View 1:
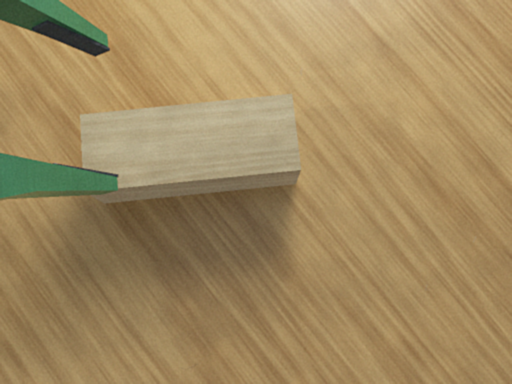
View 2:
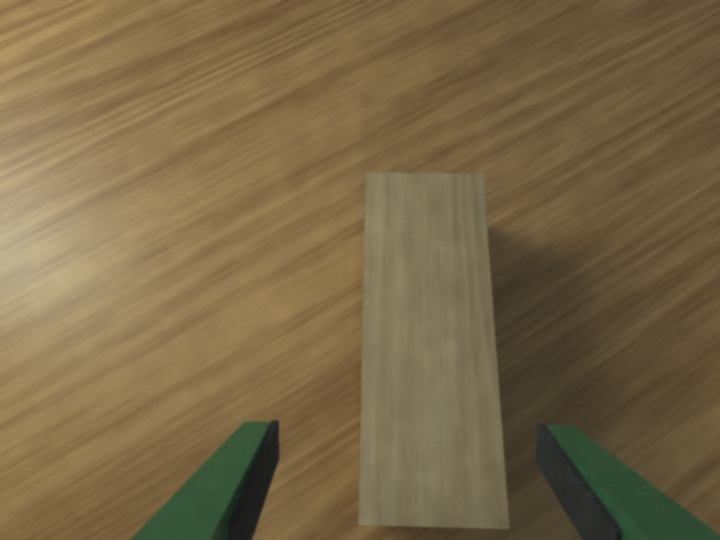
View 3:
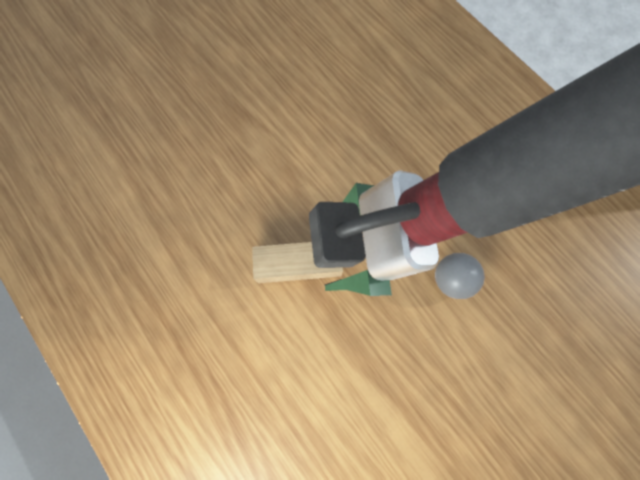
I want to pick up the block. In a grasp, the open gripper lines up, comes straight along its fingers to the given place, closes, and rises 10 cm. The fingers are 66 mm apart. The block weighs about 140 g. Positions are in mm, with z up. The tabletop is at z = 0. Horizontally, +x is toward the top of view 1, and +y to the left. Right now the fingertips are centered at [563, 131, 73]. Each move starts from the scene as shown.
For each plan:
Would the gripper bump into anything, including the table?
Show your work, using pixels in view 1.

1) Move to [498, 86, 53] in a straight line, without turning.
Path of the gripper's tip: [106, 113] to [197, 244]
Height above the table: 73 mm to 53 mm
Nothing is in the way.
Answer: No.

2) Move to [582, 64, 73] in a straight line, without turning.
Path of the gripper's tip: [106, 113] to [236, 80]
Height above the table: 73 mm to 73 mm
Nothing is in the way.
Answer: No.
